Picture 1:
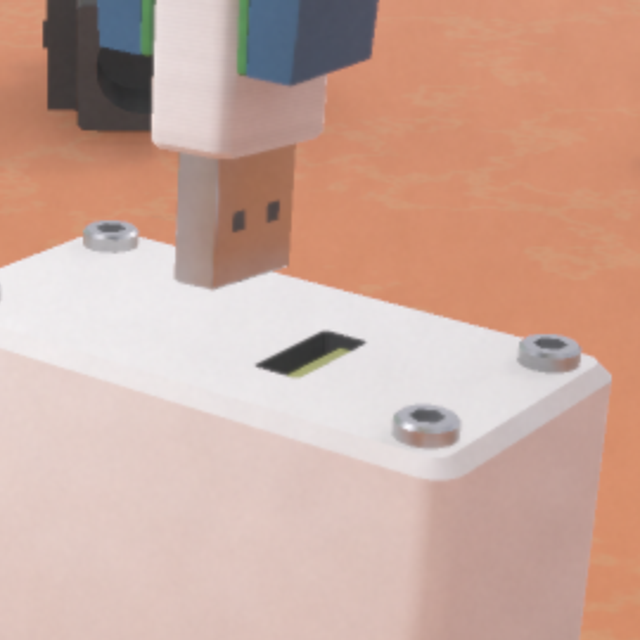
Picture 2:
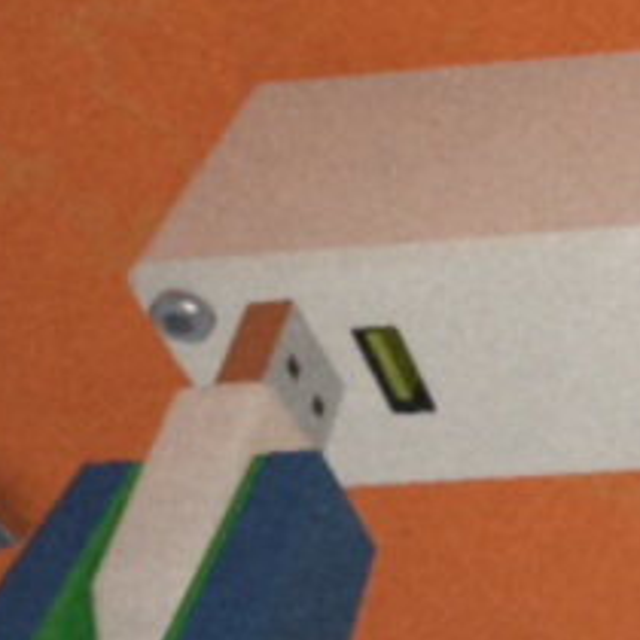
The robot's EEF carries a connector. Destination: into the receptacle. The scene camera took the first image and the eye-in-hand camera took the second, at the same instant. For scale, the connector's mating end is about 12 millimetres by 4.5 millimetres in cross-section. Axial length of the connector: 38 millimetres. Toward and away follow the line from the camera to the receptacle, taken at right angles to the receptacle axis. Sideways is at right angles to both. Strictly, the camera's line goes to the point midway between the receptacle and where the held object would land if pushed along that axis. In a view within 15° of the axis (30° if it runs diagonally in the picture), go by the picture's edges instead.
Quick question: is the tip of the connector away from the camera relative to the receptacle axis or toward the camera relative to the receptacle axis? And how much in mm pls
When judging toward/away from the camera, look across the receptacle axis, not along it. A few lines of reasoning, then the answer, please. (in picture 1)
Picture 1: tip at (232, 274), receptacle at (311, 353)
Picture 2: tip at (298, 345), receptacle at (394, 371)
Let g be the gap along the axis, d the offset away from picture 1's camera, and s the offset to the right in picture 1
s ≈ -7.7 mm
In picture 1 it looks 6.7 mm out along the axis: 0.93 g + 0.36 d + 0.01 s = 6.7
In picture 2 it looks -8.8 mm across the axis (right is positive): 0.93 d - 0.36 s = -8.8
Solving: g = 12.1 mm, d = -12.4 mm
Final answer: toward, 12.4 mm

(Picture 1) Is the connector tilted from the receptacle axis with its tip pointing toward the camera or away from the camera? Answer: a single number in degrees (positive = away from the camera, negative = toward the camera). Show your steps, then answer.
Tip at (232, 274)
10 mm back along its center line: (237, 164)
If it were straight, that would be at (236, 166)
The difference has a component of 2.9 px away from the camera
At about 3.3 px/mm, that's 2.9 / 3.3 = 0.9 mm
Its rear end leans asin(0.9 / 10) = 5° that way, so its tip points toward the camera
Final answer: -5

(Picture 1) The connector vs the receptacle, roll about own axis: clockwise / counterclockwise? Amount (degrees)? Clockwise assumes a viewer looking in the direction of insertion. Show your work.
Across its tip, its midline runs from (212, 270) to (252, 279)
Matched to the receptacle, that would run from (212, 270) to (253, 278)
So it's rolled about 0°
Final answer: 0°
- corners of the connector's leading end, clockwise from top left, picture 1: (172, 282), (250, 258), (290, 267), (213, 291)
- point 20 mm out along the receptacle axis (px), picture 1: (323, 153)
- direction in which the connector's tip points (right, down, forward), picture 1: [-0.03, 0.93, 0.37]
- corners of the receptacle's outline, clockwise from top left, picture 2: (348, 328), (396, 324), (438, 412), (392, 415)
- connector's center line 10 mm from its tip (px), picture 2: (268, 425)
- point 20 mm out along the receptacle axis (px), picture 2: (336, 511)
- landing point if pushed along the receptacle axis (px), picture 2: (338, 264)
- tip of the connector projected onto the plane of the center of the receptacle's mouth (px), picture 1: (227, 398)

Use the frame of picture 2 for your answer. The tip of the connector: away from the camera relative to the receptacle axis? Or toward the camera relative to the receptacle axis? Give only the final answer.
toward

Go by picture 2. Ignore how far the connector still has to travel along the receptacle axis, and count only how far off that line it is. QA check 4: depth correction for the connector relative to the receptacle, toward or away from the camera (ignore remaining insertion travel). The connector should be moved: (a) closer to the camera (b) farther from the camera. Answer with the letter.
b

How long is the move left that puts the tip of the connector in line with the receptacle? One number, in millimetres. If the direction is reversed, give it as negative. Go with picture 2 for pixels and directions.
-9.2
